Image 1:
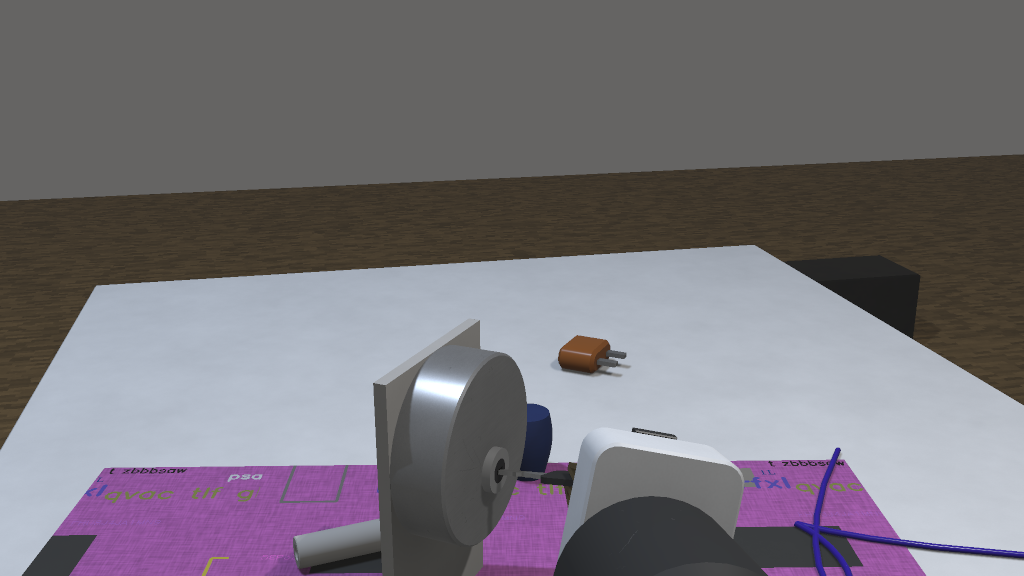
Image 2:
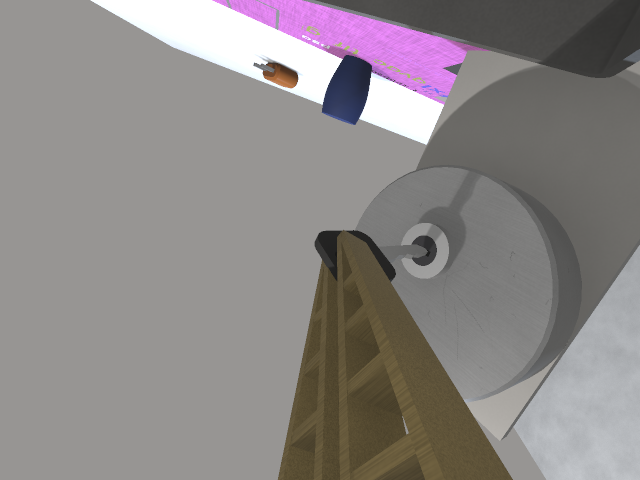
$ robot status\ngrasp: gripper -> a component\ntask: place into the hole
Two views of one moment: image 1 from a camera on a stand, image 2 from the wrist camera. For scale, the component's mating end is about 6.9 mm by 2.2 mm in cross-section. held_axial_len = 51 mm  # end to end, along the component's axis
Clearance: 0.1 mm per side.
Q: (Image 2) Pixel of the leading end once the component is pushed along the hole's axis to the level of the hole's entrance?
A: [425, 251]
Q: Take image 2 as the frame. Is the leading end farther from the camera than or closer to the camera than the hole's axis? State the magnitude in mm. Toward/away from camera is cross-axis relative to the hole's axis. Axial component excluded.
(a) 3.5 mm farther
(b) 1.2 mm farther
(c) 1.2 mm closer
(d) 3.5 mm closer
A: c
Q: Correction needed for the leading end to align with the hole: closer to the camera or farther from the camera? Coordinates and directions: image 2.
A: farther
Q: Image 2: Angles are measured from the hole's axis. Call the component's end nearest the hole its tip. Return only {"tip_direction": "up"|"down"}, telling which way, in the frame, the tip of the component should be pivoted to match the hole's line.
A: {"tip_direction": "down"}
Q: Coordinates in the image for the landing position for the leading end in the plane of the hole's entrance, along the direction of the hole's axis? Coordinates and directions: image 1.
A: [498, 472]
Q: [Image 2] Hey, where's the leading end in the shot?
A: [425, 251]
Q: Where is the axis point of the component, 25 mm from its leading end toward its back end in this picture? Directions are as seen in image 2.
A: [383, 255]
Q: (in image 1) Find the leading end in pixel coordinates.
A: [499, 472]
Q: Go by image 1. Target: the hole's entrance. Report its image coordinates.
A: [499, 470]
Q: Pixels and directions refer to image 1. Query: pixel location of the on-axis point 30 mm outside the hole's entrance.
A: [553, 482]
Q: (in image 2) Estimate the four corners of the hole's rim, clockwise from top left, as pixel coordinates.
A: [417, 244], [430, 251], [428, 257], [415, 249]
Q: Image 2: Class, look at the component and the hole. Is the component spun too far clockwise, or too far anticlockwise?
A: clockwise
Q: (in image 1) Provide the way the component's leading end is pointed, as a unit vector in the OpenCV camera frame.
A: [-0.90, 0.00, 0.43]
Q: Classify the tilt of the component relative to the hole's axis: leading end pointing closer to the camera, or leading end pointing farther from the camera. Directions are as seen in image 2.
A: closer
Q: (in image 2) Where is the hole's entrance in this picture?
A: [423, 250]
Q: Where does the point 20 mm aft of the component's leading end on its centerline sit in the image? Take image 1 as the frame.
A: [534, 475]
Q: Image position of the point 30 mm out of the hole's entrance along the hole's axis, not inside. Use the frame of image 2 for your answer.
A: [374, 245]
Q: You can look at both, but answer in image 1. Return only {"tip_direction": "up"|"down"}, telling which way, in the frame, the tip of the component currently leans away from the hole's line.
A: {"tip_direction": "down"}
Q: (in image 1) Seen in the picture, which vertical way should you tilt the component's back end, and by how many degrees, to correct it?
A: Down, 6°
